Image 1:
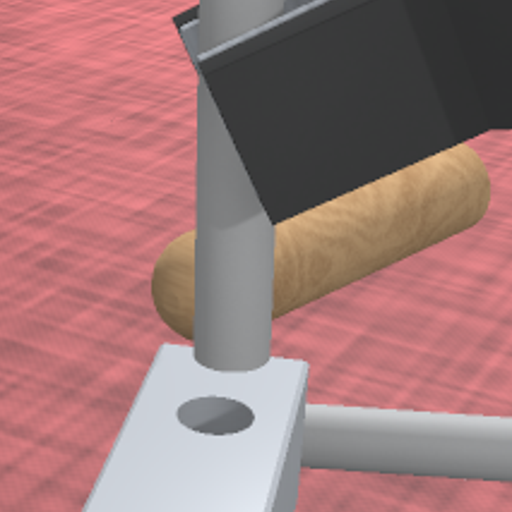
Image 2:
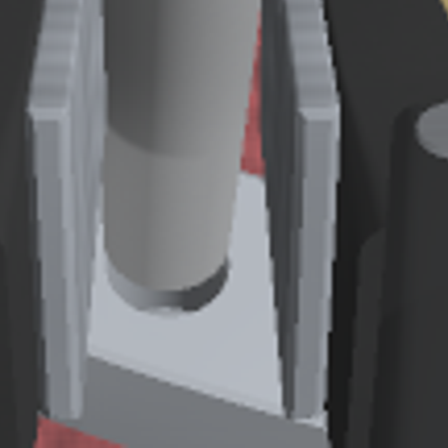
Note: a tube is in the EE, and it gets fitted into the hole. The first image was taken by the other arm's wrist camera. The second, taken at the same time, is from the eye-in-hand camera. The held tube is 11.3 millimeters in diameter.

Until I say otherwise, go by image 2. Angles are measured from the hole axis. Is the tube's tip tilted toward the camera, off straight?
Yes.
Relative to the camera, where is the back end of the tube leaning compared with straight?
Away from the camera
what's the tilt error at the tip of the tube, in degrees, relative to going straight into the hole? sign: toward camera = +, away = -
+2°
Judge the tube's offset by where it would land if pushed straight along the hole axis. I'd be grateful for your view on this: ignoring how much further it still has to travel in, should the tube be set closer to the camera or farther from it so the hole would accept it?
farther
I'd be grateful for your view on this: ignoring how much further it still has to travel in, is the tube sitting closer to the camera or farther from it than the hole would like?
closer
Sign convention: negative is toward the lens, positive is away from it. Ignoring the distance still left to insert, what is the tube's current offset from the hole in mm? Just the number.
-1.9
